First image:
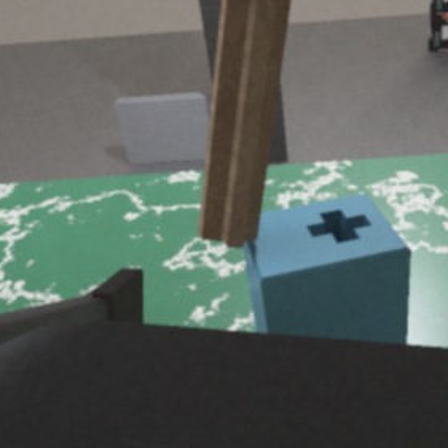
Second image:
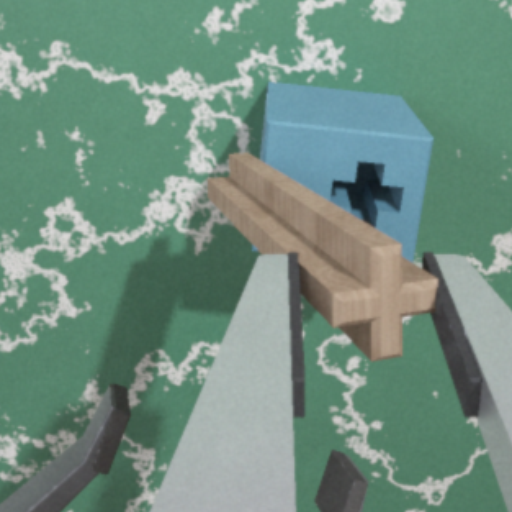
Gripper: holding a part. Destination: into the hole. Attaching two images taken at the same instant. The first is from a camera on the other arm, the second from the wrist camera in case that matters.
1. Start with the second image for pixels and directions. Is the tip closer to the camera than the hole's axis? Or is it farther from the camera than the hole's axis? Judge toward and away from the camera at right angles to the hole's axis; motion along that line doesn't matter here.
Closer
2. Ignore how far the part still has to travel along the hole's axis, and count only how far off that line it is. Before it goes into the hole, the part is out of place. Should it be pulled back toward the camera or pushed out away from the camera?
Pushed out
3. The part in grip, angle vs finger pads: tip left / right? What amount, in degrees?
Left, 17.4°
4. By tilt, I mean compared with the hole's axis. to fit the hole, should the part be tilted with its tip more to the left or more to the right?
right
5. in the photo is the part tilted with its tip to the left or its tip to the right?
left
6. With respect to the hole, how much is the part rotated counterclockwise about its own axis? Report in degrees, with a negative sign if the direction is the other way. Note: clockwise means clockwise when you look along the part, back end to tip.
6.4
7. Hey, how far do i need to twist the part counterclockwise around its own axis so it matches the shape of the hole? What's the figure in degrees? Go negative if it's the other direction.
-6.4
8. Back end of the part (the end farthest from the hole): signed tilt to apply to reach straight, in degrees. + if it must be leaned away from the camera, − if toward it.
6.1°
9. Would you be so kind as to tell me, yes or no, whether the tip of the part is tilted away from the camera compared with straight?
Yes
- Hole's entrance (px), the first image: x=339, y=225
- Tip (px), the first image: x=227, y=239
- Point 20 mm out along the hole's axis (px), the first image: x=336, y=175
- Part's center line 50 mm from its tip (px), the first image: x=245, y=91
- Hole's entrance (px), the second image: x=366, y=196
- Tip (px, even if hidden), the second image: x=238, y=184
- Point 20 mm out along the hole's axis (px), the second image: x=375, y=222
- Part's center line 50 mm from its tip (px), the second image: x=290, y=226
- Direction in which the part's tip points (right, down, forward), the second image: [-0.30, -0.07, 0.95]
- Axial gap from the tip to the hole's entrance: 3 mm
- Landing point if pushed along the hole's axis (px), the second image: x=238, y=181
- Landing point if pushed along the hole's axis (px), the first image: x=228, y=246
